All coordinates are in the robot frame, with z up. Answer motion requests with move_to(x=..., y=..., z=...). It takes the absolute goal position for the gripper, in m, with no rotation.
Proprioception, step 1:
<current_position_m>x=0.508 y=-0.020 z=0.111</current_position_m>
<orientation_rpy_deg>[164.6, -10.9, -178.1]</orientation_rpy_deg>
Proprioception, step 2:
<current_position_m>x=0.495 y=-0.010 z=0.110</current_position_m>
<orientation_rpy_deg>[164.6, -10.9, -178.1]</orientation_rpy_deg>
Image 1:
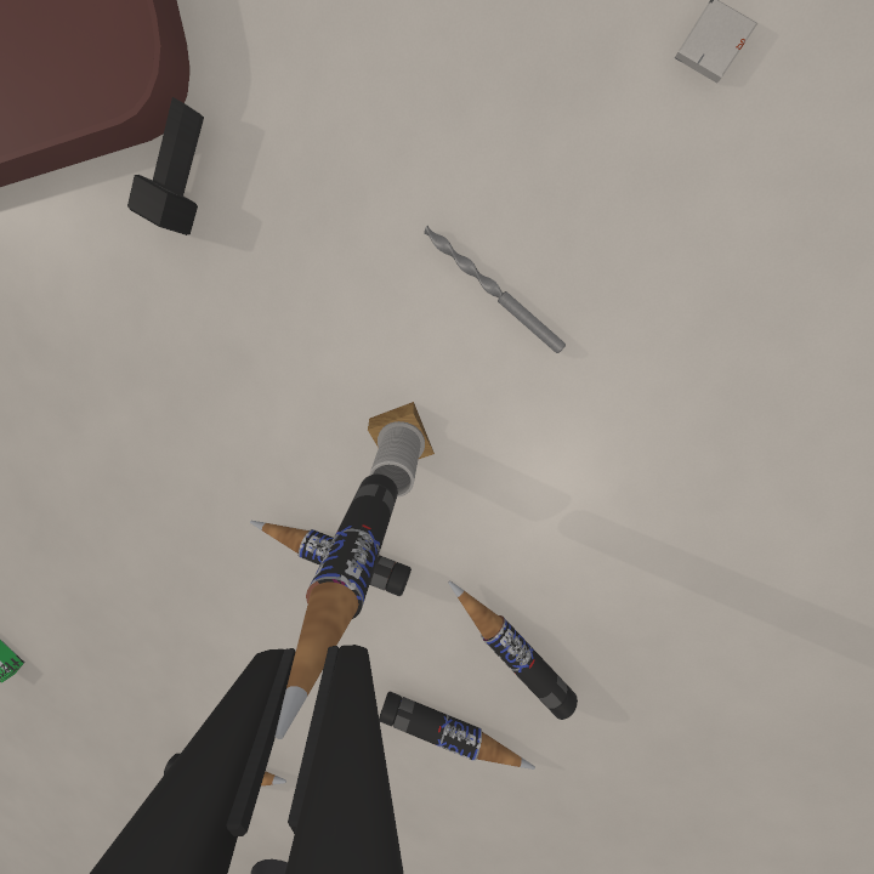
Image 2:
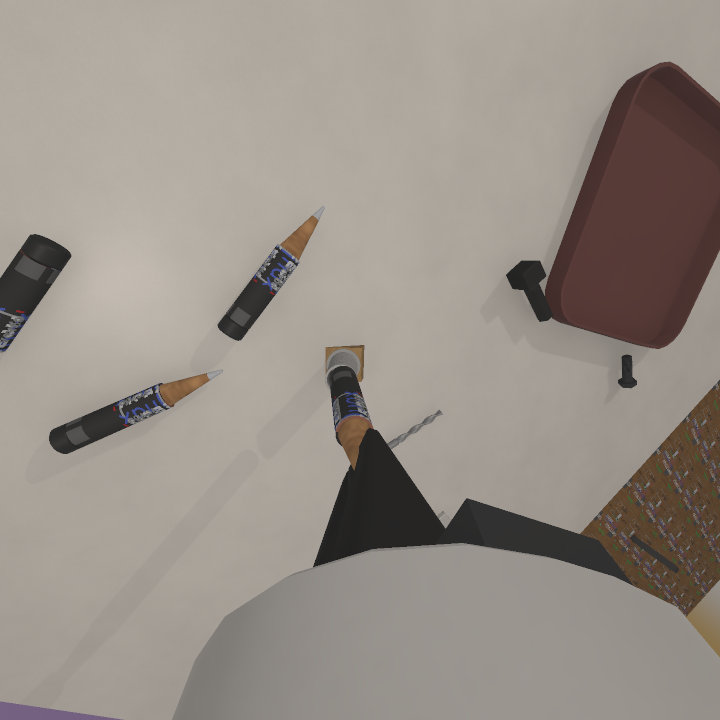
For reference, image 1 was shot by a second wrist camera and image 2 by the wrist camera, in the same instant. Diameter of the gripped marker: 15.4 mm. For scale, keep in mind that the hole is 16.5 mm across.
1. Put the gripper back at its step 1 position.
move_to(x=0.508, y=-0.020, z=0.111)
